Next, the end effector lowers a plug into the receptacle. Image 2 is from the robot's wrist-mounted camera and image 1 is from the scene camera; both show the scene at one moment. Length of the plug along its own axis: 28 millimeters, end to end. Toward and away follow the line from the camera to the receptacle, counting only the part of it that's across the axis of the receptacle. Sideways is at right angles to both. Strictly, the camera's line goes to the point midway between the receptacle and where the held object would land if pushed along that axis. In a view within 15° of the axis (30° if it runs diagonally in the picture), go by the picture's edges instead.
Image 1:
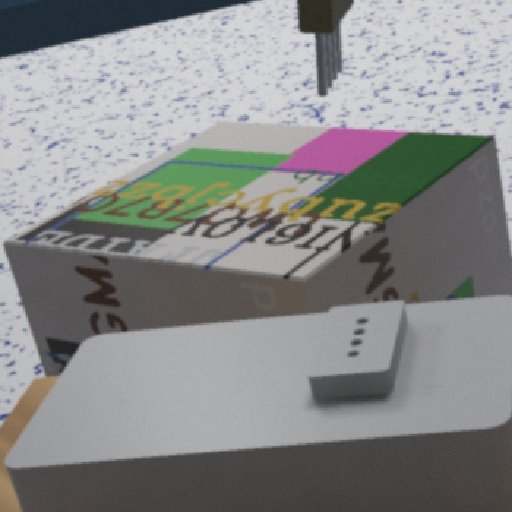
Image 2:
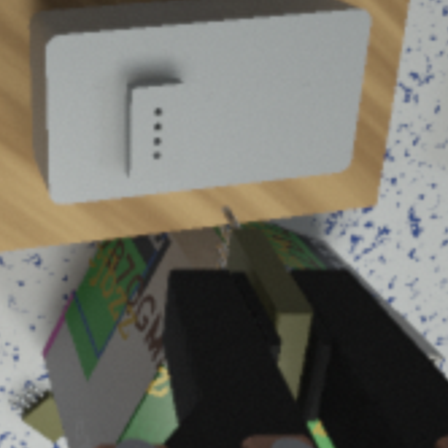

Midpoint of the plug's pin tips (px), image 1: (330, 82)
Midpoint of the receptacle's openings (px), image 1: (357, 337)
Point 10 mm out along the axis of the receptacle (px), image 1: (346, 278)
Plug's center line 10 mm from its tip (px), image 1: (327, 11)
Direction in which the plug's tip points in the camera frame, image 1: [0.00, 0.88, 0.47]
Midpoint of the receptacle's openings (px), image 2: (157, 134)
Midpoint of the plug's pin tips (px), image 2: (222, 237)
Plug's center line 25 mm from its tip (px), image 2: (278, 341)
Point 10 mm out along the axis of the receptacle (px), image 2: (174, 154)
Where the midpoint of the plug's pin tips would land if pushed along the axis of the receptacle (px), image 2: (143, 137)
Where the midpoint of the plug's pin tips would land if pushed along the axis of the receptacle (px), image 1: (378, 333)

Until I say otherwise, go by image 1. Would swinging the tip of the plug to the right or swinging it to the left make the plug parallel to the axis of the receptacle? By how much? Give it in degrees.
Right, 7.7°

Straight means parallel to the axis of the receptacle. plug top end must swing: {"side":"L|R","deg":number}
{"side":"L","deg":7.7}
